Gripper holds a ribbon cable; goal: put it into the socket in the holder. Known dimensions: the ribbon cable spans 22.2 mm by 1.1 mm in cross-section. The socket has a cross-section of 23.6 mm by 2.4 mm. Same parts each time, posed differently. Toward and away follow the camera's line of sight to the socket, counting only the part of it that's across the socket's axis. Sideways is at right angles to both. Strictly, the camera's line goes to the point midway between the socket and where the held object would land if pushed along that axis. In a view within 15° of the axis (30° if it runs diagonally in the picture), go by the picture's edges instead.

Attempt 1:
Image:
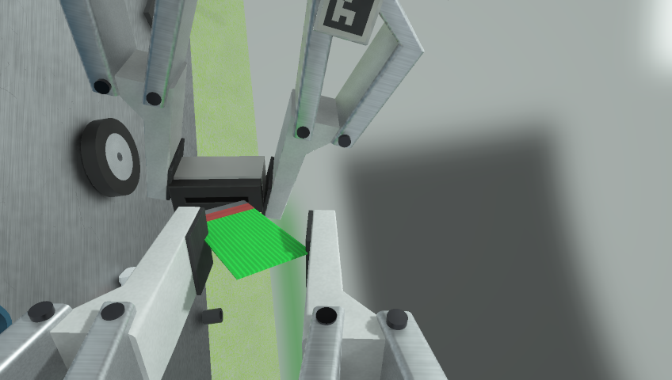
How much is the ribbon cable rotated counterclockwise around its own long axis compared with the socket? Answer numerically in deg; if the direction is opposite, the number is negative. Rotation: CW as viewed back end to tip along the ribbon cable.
0

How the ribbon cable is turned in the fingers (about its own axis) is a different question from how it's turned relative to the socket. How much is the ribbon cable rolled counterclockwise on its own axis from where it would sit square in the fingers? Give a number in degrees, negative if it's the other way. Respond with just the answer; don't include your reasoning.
6

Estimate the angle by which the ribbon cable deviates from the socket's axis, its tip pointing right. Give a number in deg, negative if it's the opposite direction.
-22

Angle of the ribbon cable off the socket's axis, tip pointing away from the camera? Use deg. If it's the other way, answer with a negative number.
26

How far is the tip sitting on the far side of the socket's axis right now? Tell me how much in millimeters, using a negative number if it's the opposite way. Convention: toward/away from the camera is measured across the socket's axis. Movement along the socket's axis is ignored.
-1.9

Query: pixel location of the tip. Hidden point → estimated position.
(215, 208)

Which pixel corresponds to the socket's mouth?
(216, 200)

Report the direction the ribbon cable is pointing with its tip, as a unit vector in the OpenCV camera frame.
[-0.55, -0.26, 0.79]

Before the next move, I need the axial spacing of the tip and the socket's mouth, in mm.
7.5 mm

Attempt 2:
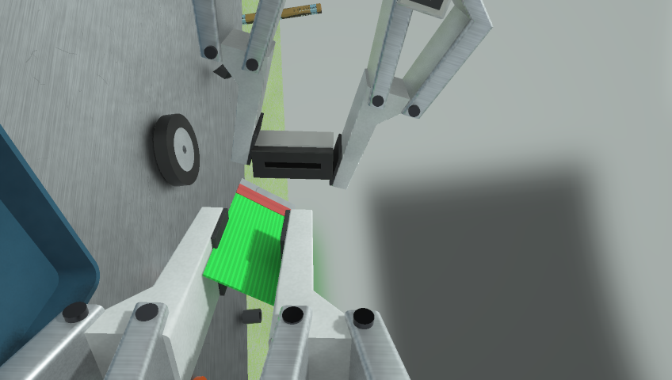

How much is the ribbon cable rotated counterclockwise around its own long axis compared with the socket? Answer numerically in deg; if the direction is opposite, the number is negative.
-30

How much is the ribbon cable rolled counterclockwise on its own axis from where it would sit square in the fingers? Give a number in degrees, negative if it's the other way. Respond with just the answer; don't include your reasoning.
-30

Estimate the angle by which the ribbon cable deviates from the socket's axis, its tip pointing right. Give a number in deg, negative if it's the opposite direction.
0

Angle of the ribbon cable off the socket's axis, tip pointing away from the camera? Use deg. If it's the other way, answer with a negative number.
0

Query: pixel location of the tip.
(268, 192)

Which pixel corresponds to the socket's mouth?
(292, 165)

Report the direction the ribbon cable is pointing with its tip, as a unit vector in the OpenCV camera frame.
[0.00, -0.51, 0.86]

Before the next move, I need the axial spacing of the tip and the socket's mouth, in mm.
24.6 mm
